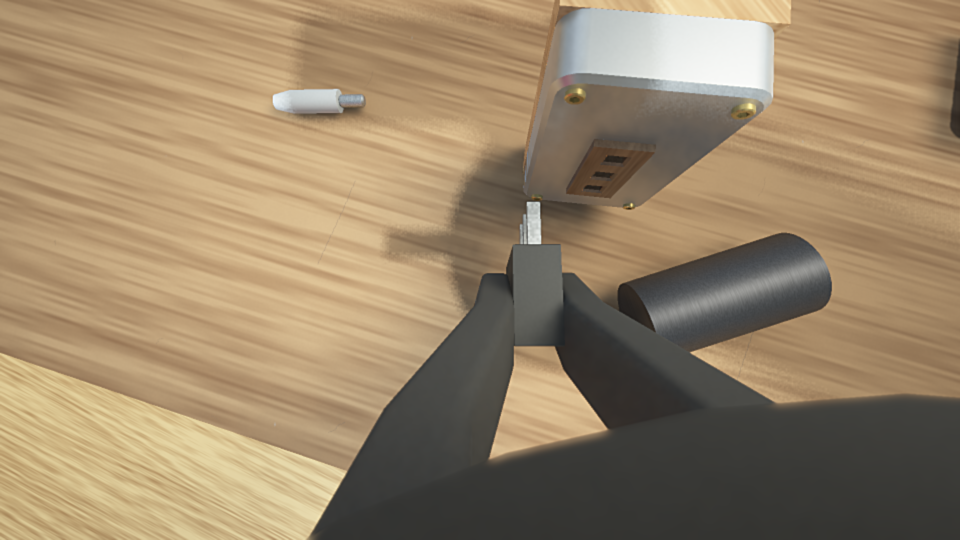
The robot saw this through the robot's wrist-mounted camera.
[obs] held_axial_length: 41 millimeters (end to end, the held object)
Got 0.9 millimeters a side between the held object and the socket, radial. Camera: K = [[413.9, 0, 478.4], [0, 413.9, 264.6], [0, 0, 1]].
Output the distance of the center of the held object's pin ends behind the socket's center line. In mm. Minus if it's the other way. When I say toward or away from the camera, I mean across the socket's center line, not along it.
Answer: 4.5
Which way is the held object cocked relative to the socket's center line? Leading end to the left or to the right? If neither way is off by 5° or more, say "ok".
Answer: left
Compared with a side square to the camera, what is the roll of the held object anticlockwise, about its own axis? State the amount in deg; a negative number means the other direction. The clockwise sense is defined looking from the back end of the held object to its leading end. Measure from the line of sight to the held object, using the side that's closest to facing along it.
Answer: -6
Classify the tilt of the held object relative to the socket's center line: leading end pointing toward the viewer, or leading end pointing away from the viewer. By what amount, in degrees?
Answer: 1° away
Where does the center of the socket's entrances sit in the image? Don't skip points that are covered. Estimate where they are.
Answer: (603, 176)
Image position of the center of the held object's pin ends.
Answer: (528, 215)
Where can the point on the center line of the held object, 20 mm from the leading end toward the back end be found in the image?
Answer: (530, 277)
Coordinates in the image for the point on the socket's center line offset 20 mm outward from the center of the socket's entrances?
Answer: (598, 240)
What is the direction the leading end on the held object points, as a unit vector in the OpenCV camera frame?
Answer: [0.00, -0.98, 0.18]
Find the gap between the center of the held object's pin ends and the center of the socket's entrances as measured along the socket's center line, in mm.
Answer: 12.5
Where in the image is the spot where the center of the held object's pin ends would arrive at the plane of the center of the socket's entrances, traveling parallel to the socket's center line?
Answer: (532, 178)
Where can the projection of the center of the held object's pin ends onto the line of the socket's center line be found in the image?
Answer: (600, 216)
